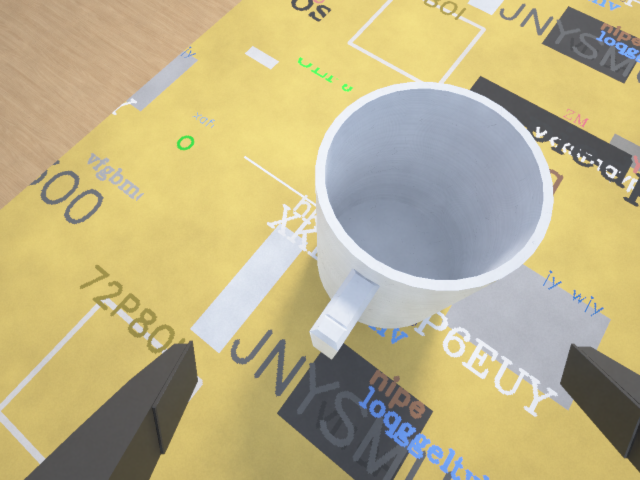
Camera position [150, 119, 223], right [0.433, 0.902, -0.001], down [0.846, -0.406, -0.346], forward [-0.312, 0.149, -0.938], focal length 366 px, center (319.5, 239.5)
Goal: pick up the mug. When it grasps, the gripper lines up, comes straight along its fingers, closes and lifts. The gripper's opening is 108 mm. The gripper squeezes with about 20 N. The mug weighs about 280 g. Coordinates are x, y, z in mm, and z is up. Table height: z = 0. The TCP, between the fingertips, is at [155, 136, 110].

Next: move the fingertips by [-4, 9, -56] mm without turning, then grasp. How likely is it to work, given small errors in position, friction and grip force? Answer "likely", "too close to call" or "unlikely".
too close to call

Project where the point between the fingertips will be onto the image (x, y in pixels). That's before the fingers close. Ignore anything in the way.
[374, 348]

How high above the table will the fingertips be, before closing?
54 mm

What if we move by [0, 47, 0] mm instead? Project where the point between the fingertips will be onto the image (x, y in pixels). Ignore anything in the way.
[511, 294]

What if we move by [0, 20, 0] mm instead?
[437, 332]
